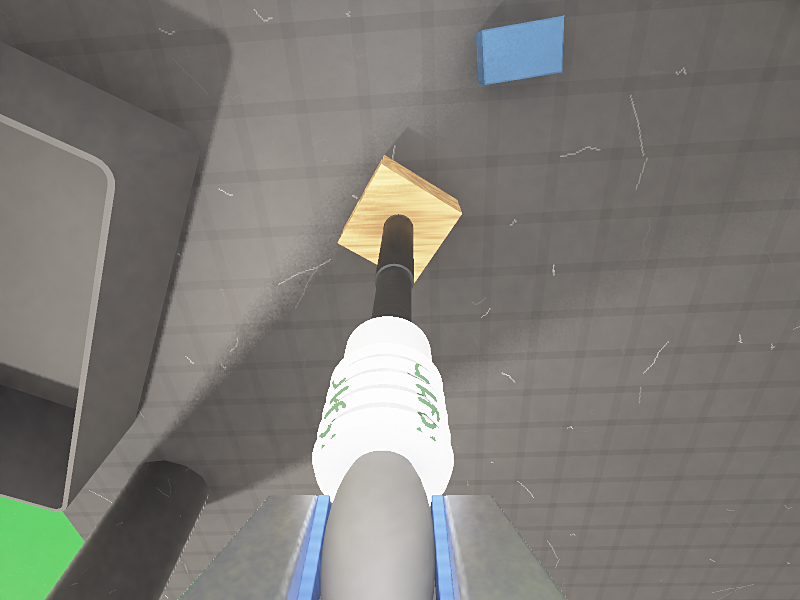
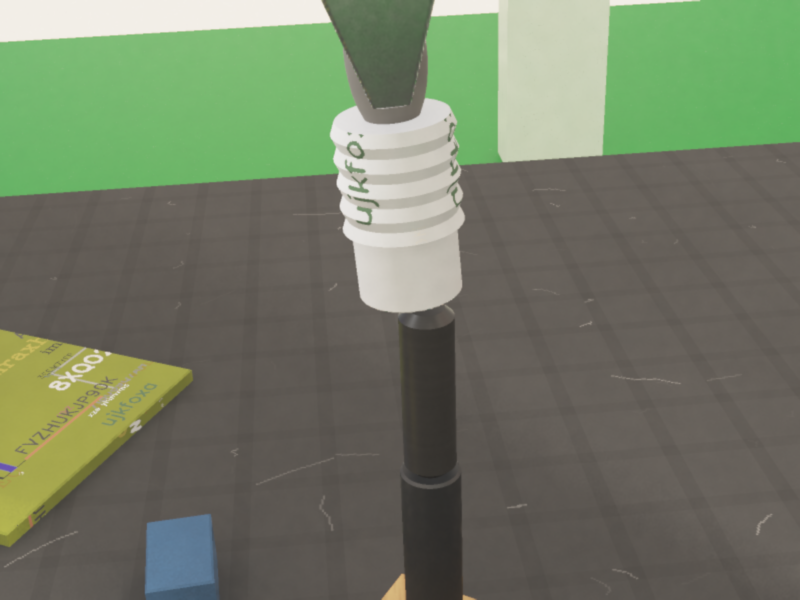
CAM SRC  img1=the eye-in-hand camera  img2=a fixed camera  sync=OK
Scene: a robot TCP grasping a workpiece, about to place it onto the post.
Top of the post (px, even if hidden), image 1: [388, 352]
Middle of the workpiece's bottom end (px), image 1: [388, 353]
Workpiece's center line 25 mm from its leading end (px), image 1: [385, 423]
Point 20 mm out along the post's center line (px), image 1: [384, 407]
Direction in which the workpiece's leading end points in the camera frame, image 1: [0.00, -0.43, 0.90]
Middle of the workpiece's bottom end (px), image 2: [411, 289]
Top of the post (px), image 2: [426, 307]
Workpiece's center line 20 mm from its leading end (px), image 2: [401, 199]
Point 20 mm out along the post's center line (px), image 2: [423, 218]
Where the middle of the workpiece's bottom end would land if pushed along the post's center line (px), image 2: [411, 307]
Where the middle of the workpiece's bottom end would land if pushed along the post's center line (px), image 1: [389, 343]
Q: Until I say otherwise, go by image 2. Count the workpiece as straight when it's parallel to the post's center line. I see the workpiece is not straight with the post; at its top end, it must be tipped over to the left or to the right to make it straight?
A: It must be tipped to the right.
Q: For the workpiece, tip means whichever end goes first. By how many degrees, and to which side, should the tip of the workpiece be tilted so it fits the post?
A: 4° to the left
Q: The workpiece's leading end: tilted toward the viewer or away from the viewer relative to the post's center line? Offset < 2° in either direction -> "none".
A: none
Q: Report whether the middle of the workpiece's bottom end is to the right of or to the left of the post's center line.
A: Left
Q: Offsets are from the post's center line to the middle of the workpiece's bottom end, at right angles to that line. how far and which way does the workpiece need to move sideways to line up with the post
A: 3 mm right
